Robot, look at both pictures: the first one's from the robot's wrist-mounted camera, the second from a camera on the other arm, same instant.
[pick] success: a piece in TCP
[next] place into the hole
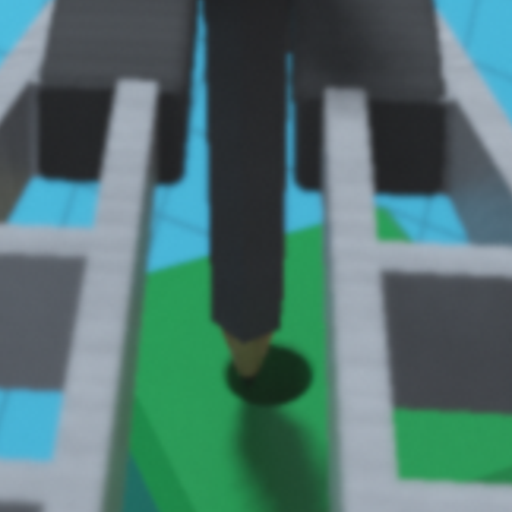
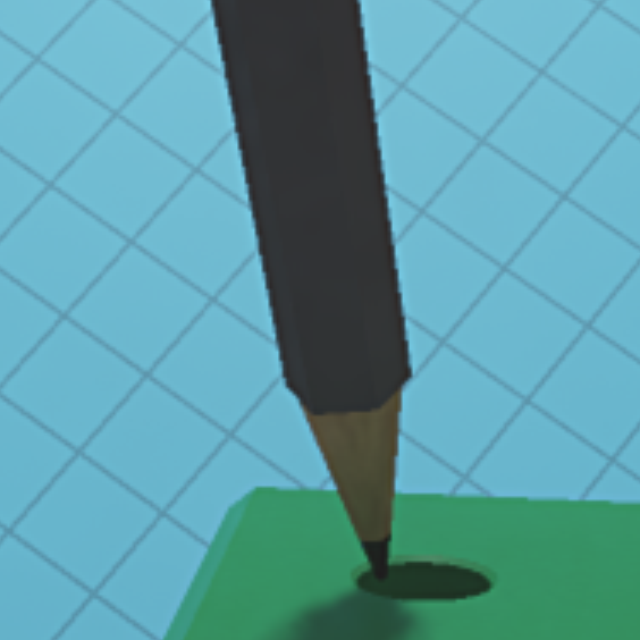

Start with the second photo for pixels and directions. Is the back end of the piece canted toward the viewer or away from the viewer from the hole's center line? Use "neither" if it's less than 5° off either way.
Toward

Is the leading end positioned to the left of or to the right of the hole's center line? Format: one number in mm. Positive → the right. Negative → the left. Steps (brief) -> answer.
Leading end at (381, 576), hole at (424, 577)
Gap along the axis ≈ 0.2 mm
Pushed straight in, it lands at (381, 580)
Its miss has a component of 42.8 px to the left
Scale that way ≈ 16.81 px/mm
Offset = 42.8 / 16.81 = 2.5 mm
Answer: -2.5

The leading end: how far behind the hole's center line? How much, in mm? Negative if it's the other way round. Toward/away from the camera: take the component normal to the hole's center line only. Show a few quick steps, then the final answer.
The second photo: leading end at (381, 576), hole at (424, 577)
The first photo: leading end at (247, 383), hole at (268, 371)
Let g be the gap along the axis, d the offset away from the second photo's camera, and s the offset to the right in the second photo
s ≈ -2.5 mm
In the second photo it looks 0.0 mm out along the axis: 0.95 g + 0.32 d = 0.0
In the first photo it looks -2.0 mm across the axis (right is positive): -0.43 d + 0.9 s = -2.0
Solving: g = 0.2 mm, d = -0.6 mm
Answer: -0.6

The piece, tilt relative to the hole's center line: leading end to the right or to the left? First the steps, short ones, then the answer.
Leading end at (381, 576)
30 mm back along its center line: (301, 100)
If it were straight, that would be at (389, 41)
The difference has a component of 81.0 px to the left
At about 19.61 px/mm, that's 81.0 / 19.61 = 4.1 mm
Its back end leans asin(4.1 / 30) = 8° that way, so its leading end points to the right
Answer: Right
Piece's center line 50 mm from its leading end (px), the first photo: (247, 55)
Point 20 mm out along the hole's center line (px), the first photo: (262, 189)
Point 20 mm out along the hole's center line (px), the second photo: (432, 235)
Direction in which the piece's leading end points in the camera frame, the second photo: [0.09, 0.72, 0.69]
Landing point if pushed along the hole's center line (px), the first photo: (248, 385)

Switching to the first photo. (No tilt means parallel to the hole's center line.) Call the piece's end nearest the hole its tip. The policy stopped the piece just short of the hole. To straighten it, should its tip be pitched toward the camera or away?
Its tip should be pitched toward the camera.

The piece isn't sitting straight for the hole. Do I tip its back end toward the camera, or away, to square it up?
Away
